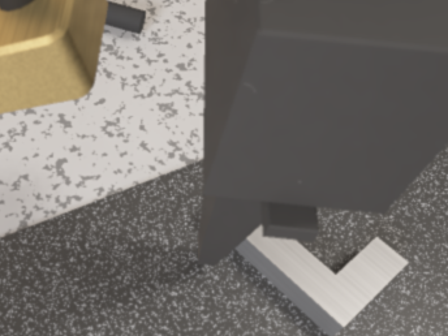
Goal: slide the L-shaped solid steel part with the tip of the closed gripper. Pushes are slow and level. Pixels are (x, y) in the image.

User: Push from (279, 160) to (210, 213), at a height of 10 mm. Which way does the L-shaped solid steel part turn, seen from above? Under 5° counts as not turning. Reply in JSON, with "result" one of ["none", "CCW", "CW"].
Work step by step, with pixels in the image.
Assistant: In the image, it goes mostly left.
The center of mass is at (304, 263).
The push's line passes above the center of mass.
Pushing left, above the center of mass, turns it counterclockwise.
Answer: {"result": "CCW"}
